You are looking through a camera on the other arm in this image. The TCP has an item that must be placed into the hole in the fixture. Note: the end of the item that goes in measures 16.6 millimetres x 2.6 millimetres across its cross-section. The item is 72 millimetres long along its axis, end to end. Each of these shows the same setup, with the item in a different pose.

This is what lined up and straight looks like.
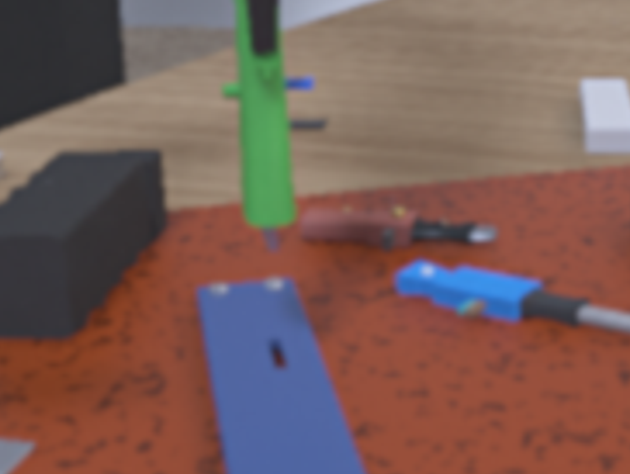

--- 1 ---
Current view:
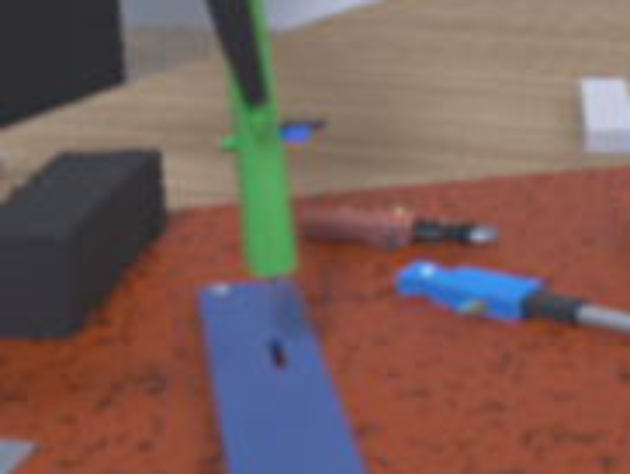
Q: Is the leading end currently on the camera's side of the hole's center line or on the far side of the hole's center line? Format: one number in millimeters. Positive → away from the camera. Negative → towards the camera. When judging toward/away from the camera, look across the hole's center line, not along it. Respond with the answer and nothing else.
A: 1.9
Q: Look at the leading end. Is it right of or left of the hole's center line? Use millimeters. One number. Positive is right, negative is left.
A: -0.1
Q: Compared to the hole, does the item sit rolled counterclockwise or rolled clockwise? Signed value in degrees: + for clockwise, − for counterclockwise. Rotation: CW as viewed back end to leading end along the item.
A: 0

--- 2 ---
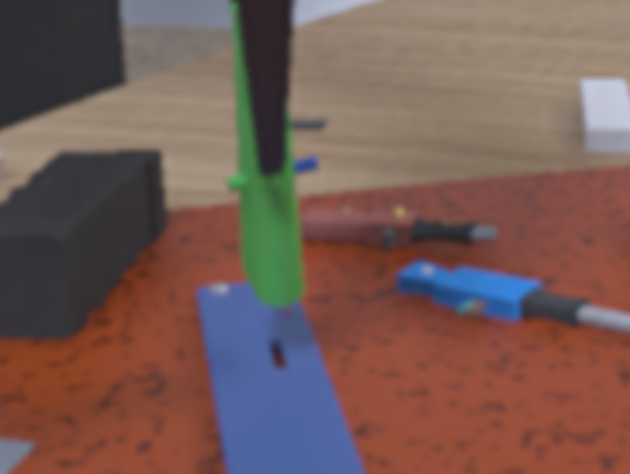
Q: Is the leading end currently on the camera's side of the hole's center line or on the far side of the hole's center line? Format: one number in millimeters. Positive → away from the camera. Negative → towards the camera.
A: 0.1
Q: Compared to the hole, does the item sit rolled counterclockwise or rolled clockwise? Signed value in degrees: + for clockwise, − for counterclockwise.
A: -11

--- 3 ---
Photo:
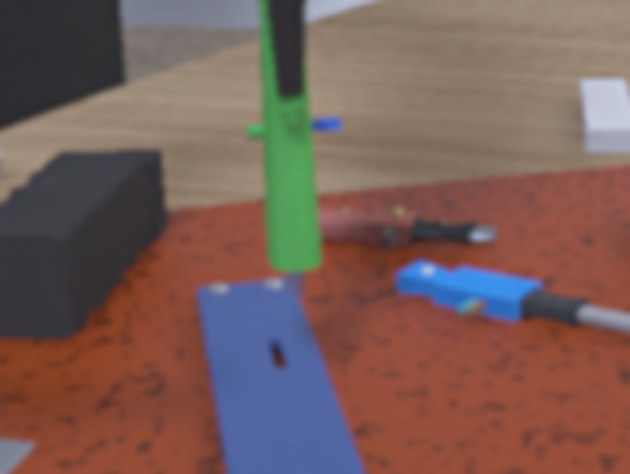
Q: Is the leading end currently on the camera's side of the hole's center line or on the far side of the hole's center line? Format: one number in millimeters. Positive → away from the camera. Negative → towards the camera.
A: -9.2
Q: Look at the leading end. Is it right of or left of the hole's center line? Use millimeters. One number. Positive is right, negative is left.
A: 4.8
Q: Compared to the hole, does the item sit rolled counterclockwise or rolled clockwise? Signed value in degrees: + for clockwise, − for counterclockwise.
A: 1

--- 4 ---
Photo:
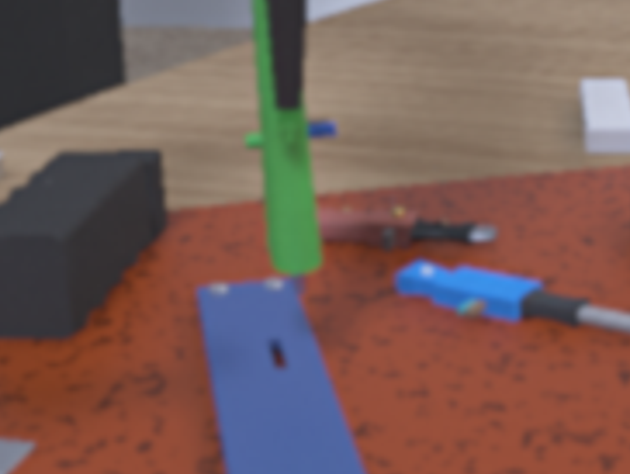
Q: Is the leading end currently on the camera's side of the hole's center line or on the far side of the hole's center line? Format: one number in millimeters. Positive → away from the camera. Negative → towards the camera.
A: 1.0
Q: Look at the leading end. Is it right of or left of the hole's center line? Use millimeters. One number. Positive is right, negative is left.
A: 5.2
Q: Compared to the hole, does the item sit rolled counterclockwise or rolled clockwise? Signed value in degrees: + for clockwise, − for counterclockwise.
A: 0

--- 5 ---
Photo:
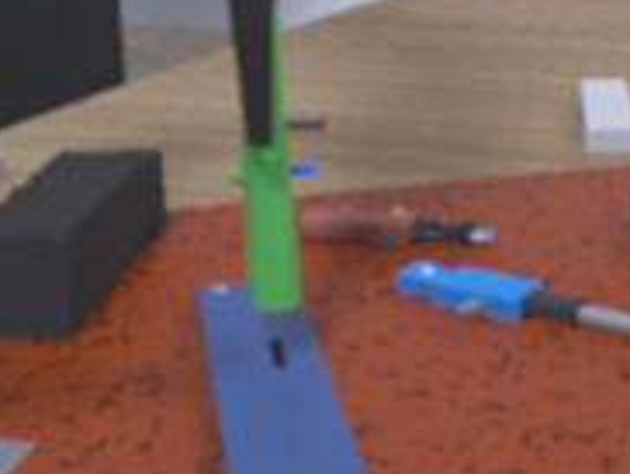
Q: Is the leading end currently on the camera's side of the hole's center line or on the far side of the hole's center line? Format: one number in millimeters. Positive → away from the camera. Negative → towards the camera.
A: 0.0
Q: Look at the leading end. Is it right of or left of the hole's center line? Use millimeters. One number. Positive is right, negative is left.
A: 0.0
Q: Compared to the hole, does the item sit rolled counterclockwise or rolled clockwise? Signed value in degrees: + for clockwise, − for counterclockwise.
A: 0

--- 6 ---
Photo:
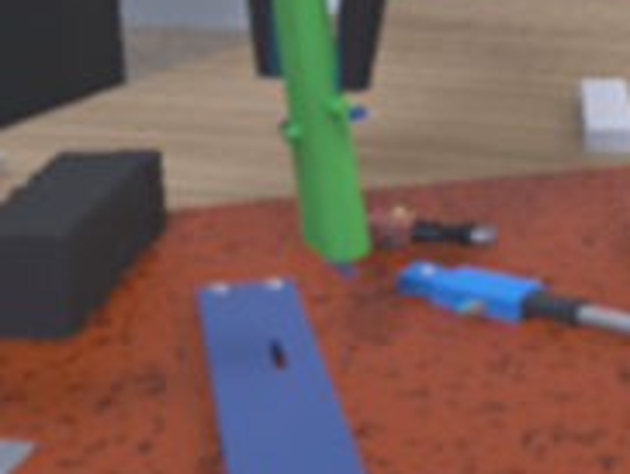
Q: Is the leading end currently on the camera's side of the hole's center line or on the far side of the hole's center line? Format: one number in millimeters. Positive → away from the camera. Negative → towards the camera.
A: 2.6
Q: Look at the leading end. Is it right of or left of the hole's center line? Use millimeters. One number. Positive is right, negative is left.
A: 14.8
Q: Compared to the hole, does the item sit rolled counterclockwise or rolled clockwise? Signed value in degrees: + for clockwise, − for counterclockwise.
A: -17
